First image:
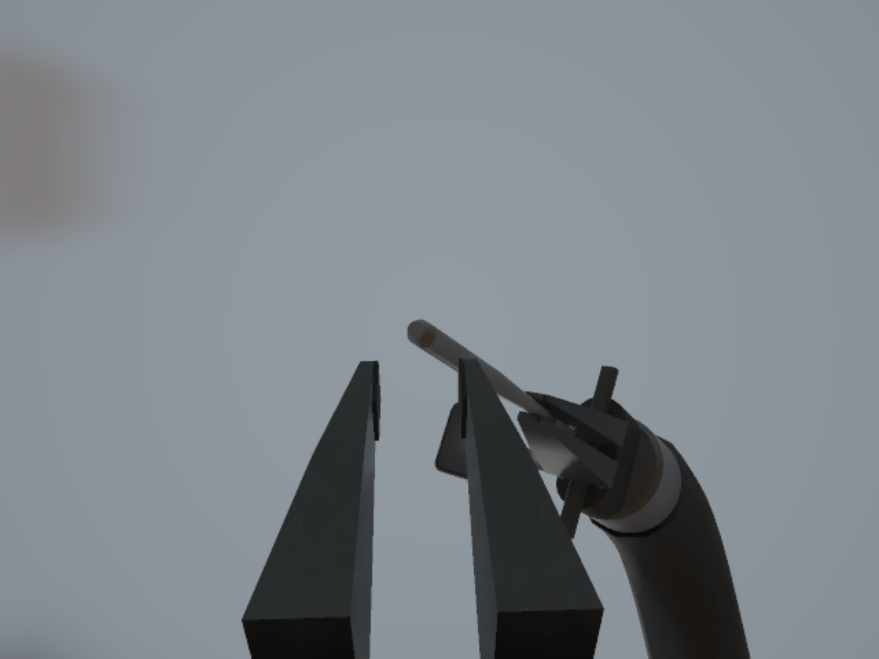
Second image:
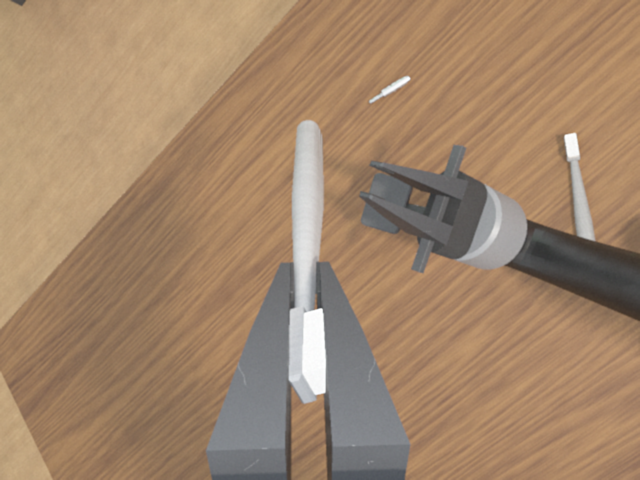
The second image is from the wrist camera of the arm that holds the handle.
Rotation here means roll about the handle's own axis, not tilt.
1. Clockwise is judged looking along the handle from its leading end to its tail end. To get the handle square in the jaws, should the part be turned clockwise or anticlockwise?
Anticlockwise
